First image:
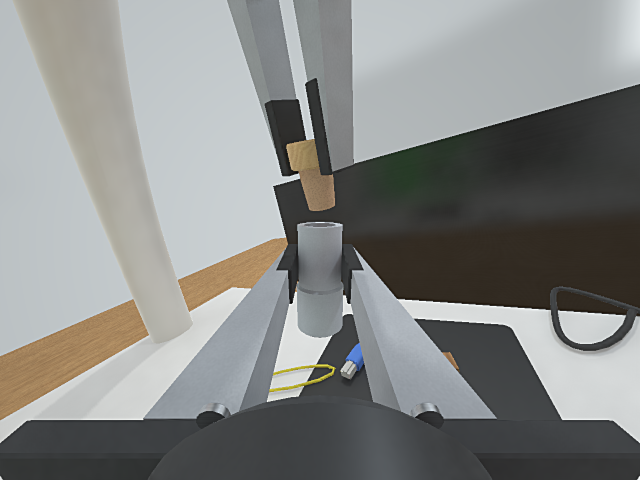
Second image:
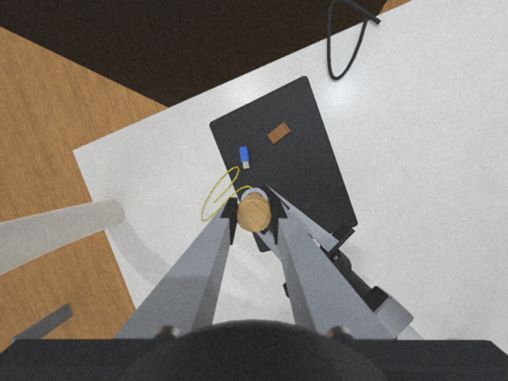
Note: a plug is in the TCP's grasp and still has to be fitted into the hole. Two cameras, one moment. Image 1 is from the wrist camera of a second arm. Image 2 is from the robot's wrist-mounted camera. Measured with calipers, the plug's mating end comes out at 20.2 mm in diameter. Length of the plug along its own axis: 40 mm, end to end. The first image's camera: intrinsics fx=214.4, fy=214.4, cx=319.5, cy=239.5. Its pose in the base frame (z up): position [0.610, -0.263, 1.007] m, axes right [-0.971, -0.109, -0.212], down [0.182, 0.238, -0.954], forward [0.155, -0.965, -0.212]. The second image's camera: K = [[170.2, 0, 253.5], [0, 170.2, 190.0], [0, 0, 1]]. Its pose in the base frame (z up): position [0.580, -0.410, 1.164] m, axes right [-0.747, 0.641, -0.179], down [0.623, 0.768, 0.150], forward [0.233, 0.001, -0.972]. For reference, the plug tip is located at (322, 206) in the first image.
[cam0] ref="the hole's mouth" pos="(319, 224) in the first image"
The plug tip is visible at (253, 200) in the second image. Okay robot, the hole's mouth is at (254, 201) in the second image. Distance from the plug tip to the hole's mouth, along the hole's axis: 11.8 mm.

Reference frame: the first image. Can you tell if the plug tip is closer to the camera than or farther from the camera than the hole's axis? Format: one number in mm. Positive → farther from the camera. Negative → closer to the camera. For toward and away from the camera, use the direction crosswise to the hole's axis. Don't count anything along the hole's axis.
1
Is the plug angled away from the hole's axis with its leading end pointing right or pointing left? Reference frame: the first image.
right
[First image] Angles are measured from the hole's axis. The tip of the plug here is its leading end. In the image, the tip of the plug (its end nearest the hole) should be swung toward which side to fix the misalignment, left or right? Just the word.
left
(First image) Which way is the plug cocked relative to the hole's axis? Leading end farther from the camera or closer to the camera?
farther
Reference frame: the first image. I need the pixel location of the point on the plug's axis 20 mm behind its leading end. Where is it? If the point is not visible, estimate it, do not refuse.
(316, 175)
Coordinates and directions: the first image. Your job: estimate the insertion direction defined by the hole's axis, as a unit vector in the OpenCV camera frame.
[0.00, 0.98, 0.20]
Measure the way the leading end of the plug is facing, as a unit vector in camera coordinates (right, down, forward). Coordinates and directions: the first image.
[0.18, 0.89, 0.42]
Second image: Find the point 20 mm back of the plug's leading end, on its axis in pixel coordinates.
(253, 207)
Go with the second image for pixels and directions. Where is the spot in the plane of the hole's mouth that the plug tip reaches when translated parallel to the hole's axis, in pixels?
(254, 199)
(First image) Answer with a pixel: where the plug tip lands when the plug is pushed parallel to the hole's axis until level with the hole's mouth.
(322, 224)
